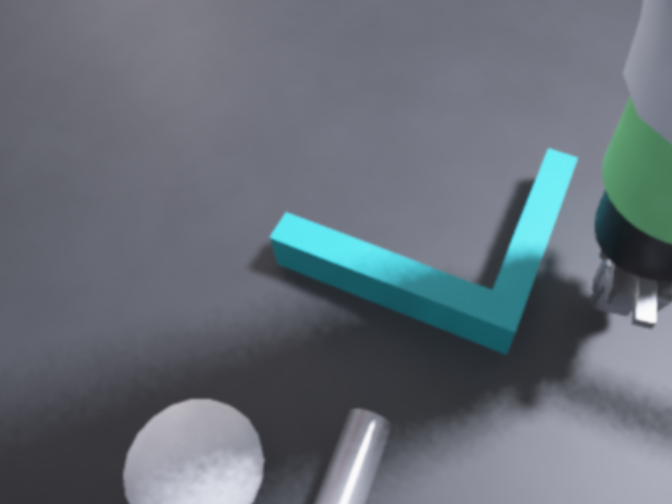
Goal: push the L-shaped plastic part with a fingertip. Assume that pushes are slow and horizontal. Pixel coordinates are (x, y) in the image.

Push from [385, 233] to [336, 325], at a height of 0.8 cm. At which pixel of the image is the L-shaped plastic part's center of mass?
[455, 260]

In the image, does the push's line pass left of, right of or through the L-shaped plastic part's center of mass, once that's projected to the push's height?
Left of it

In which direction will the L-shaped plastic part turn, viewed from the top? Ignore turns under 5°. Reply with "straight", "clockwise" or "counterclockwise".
counterclockwise
